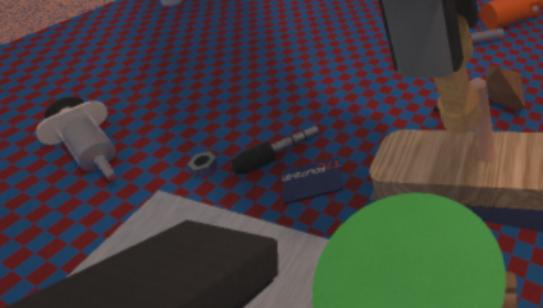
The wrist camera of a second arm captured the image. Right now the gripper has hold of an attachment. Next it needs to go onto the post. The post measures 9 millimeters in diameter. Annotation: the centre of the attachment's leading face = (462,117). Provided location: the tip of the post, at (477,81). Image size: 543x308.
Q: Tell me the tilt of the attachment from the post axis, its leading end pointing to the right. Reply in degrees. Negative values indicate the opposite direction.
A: 4

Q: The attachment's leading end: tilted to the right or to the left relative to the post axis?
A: Right

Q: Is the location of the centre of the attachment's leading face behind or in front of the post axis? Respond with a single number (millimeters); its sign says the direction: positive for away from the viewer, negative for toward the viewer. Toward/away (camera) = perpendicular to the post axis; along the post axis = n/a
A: -29.4

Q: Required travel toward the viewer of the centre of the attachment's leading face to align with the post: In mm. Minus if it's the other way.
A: -29.4

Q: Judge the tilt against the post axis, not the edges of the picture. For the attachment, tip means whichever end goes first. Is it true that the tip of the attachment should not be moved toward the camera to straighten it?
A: No

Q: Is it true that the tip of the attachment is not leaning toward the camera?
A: Yes
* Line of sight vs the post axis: 55 degrees
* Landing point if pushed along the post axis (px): (463,122)
